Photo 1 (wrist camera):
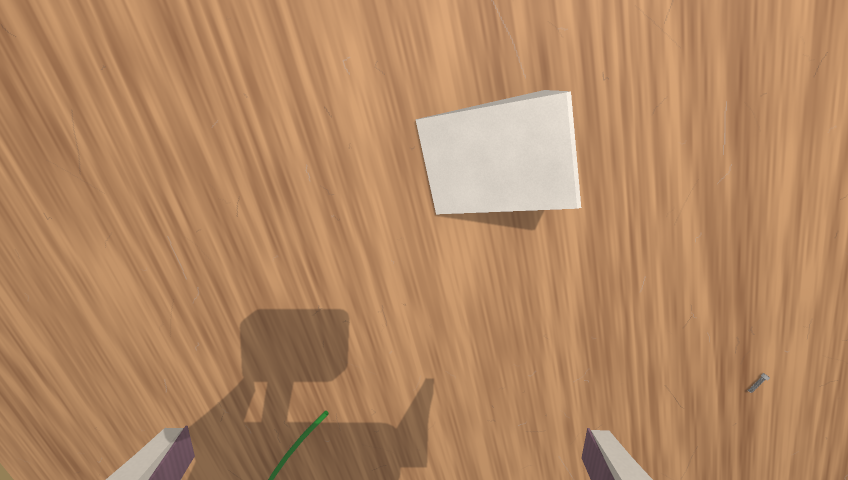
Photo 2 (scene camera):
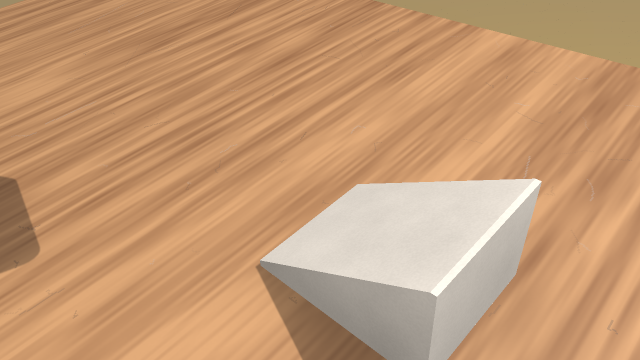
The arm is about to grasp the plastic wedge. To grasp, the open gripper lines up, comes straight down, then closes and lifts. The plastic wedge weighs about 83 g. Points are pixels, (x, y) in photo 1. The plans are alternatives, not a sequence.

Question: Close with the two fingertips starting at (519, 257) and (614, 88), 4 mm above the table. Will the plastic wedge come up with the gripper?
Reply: No.

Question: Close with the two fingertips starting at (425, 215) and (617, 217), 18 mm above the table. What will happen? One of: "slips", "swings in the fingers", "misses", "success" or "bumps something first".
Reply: slips
